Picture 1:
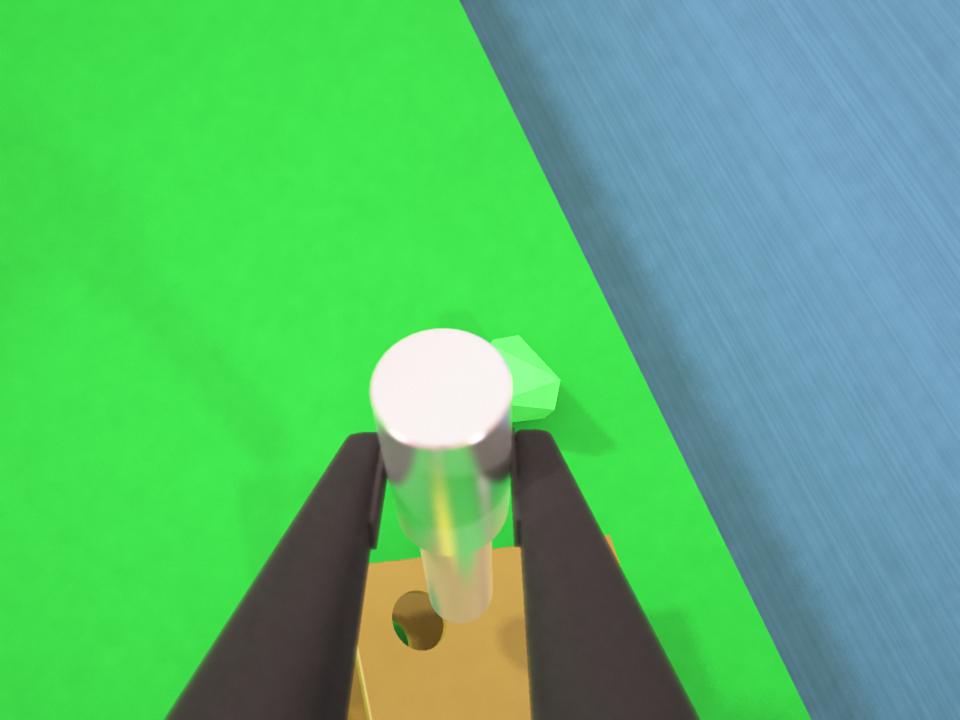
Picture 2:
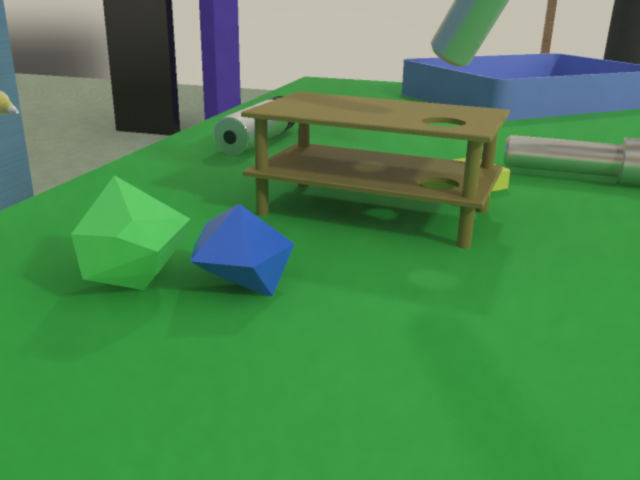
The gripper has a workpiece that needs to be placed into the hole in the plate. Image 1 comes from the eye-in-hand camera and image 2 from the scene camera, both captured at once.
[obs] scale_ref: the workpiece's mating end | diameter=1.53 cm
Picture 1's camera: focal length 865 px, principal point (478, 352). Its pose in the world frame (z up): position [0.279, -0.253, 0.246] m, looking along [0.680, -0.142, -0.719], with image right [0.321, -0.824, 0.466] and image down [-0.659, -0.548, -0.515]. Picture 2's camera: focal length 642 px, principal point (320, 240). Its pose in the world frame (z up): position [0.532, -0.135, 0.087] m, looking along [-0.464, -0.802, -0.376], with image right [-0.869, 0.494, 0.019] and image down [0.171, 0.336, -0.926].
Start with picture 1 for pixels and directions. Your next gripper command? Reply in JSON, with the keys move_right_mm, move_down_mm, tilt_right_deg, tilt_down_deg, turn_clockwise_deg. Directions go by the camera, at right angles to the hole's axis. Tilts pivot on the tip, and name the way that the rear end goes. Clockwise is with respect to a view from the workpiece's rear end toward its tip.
{"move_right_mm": -0.8, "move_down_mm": -0.1, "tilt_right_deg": 29, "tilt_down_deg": -1, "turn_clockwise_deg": 0}
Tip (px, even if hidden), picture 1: (460, 593)
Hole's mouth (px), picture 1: (419, 620)
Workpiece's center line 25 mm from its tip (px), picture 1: (457, 555)
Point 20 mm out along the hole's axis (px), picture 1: (453, 596)
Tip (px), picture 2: (447, 56)
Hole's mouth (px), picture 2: (443, 121)
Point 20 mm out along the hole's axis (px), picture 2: (449, 63)
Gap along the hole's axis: 22.2 mm
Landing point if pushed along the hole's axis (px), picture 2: (441, 121)
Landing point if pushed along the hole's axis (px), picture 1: (422, 620)

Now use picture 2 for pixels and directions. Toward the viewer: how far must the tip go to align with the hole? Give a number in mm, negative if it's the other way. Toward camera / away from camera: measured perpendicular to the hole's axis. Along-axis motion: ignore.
0.4
